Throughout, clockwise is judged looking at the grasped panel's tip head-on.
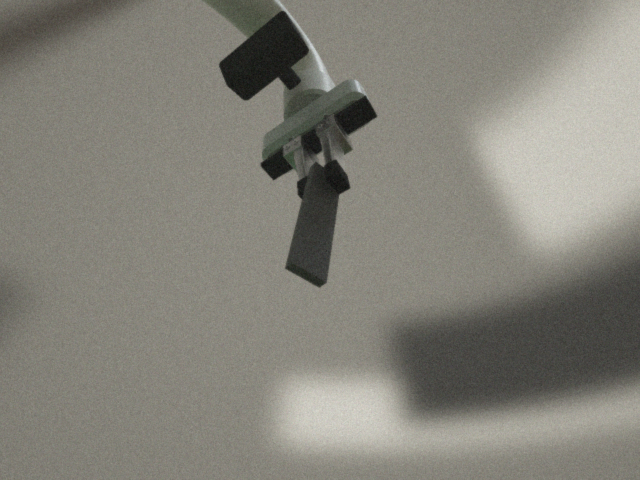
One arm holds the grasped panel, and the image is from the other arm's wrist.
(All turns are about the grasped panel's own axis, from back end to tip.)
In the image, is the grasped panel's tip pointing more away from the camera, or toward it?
toward
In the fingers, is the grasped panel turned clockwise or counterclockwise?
counterclockwise
